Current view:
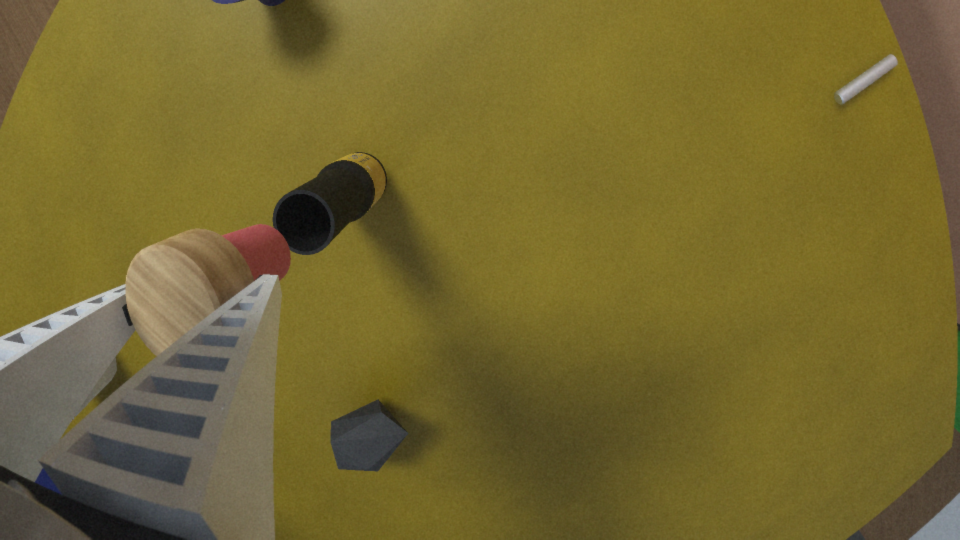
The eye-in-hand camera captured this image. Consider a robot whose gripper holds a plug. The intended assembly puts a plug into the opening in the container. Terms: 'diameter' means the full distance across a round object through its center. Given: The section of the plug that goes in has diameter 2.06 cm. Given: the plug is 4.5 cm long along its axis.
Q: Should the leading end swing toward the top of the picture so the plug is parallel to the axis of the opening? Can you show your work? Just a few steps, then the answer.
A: Leading end at [263, 254]
30 mm back along its center line: [205, 289]
If it were straight, that would be at [212, 297]
The difference has a component of 8.3 px toward the top of the picture
At about 4.0 px/mm, that's 8.3 / 4.0 = 2.1 mm
Its tail end leans asin(2.1 / 30) = 4° that way, so its leading end points toward the bottom of the picture
Answer: yes
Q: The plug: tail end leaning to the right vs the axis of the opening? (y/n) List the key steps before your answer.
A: Leading end at [263, 254]
30 mm back along its center line: [205, 289]
If it were straight, that would be at [212, 297]
The difference has a component of 5.9 px to the left
At about 3.35 px/mm, that's 5.9 / 3.35 = 1.8 mm
Its tail end leans asin(1.8 / 30) = 3° that way, so its leading end points to the right
Answer: no
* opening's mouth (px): [302, 223]
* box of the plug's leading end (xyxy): [238, 224, 290, 283]
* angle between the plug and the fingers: 8°
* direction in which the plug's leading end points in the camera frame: [0.06, -0.30, 0.95]
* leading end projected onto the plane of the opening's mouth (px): [302, 223]
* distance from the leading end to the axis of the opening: 0.0 mm
